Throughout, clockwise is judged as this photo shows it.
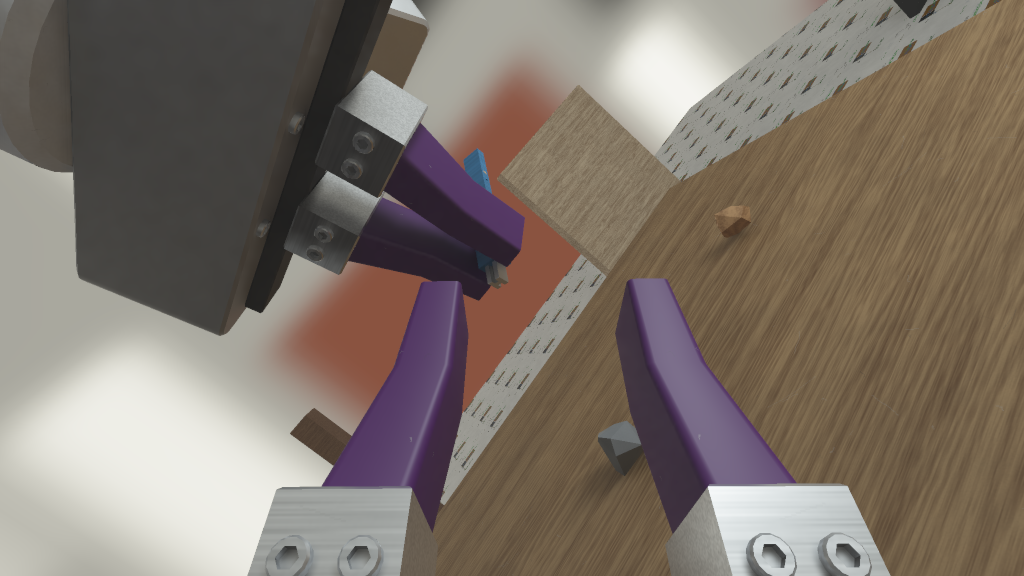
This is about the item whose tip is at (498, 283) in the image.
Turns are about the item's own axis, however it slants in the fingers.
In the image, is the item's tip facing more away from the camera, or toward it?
toward

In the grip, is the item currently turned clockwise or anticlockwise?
clockwise
